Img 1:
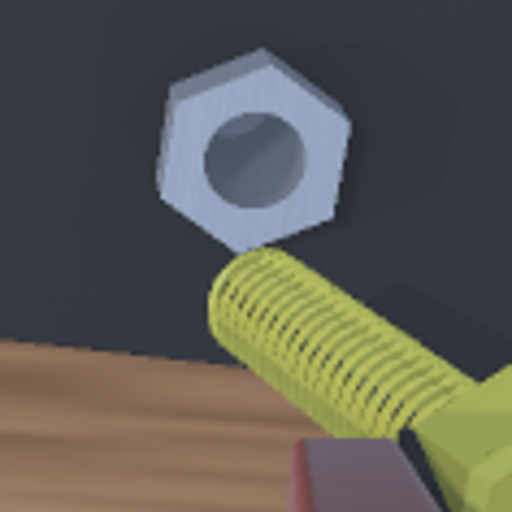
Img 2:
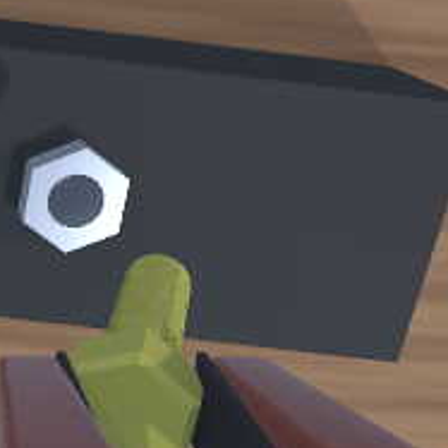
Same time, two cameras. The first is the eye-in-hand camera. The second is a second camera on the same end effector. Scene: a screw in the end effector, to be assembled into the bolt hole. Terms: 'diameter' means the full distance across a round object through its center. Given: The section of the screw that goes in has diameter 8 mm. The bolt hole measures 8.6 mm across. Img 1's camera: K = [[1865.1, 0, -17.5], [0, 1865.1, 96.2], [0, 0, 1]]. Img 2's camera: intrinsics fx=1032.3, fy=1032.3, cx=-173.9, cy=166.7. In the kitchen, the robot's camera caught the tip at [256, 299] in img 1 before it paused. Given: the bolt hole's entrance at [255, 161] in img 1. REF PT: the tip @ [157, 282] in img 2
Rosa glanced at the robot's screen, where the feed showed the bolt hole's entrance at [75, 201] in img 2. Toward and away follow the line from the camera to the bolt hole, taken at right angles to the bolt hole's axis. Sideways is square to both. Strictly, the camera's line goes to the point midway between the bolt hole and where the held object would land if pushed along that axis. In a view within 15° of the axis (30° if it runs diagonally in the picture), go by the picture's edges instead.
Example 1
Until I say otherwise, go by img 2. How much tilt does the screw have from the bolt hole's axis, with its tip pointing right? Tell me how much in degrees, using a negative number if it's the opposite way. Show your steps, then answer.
Tip at [157, 282]
30 mm back along its center line: [128, 401]
If it were straight, that would be at [248, 409]
The difference has a component of 113.0 px left
At about 10.3 px/mm, that's 113.0 / 10.3 = 11.0 mm
Its rear end leans asin(11.0 / 30) = 22° that way, so its tip points right
=> 22
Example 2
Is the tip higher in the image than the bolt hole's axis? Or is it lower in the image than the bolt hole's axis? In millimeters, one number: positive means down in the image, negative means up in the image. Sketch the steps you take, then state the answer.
Tip at [157, 282], bolt hole at [75, 201]
Gap along the axis ≈ 29.4 mm
Pushed straight in, it lands at [100, 203]
Its miss has a component of 1.7 px down in the image
Scale that way ≈ 6.26 px/mm
Offset = 1.7 / 6.26 = 0.3 mm
=> 0.3
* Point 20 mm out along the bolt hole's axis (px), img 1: [289, 251]
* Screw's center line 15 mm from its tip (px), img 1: [374, 388]
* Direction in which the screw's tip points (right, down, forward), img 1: [-0.36, -0.27, 0.90]
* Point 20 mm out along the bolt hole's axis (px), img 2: [108, 251]
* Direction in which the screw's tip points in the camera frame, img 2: [0.38, -0.29, 0.88]
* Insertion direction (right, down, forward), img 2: [0.01, -0.30, 0.95]
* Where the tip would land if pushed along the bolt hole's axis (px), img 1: [211, 157]
